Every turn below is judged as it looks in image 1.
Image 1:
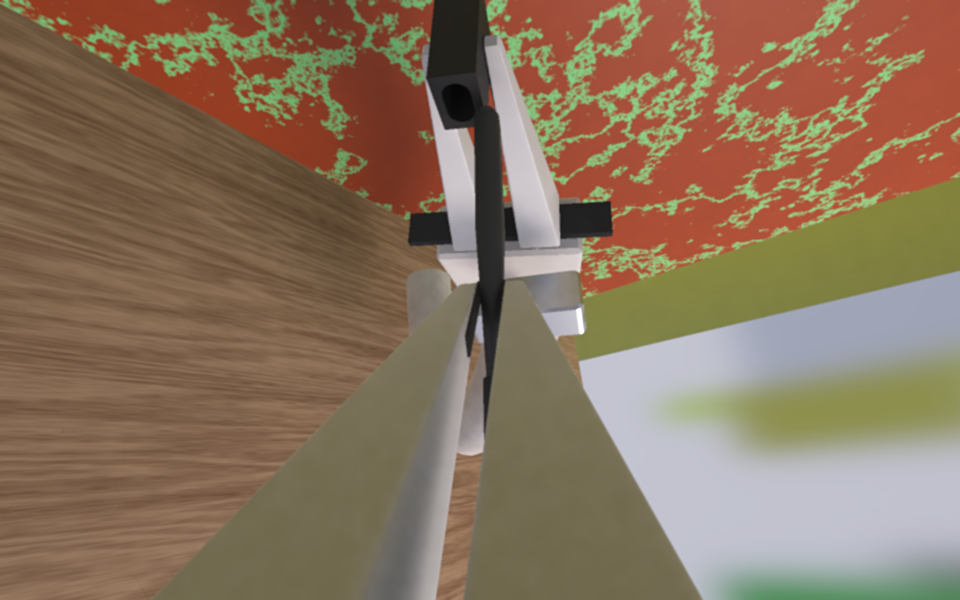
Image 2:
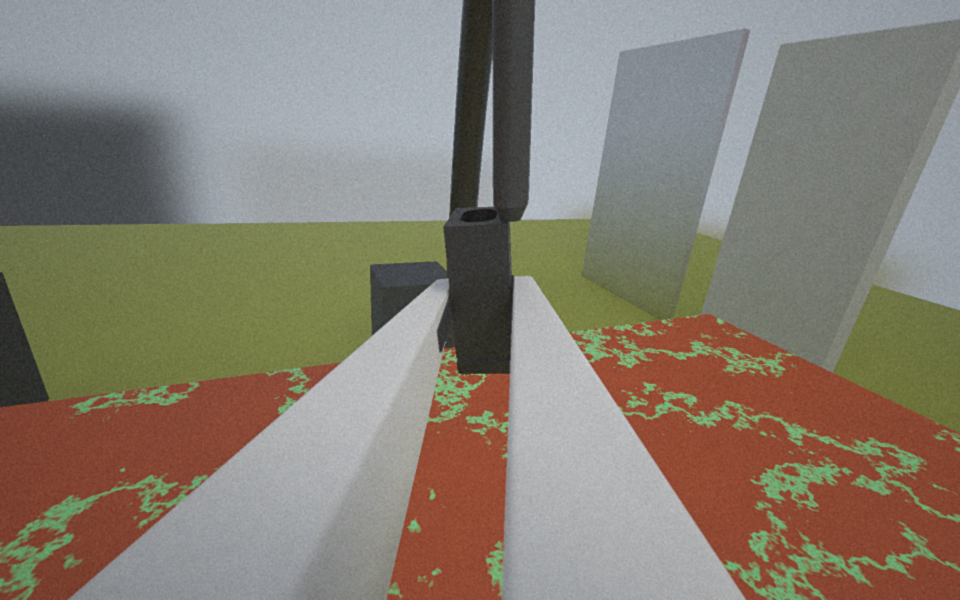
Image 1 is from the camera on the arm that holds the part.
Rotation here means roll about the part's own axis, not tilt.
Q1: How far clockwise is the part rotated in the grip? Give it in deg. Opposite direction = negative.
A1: 0
